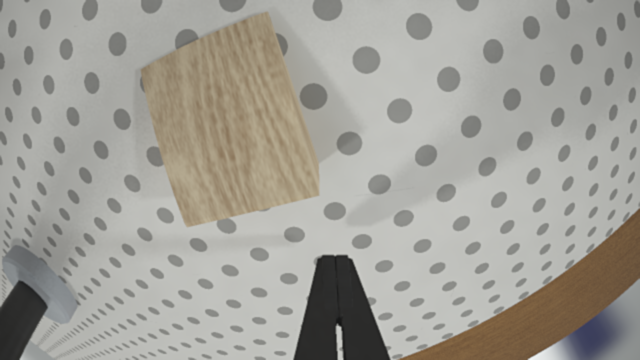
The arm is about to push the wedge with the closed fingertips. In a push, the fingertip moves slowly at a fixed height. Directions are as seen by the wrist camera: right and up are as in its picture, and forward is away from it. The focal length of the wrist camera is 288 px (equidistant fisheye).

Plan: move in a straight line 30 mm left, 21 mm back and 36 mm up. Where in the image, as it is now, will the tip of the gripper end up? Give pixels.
(253, 176)

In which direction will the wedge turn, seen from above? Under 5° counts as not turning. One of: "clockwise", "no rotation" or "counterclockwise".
no rotation
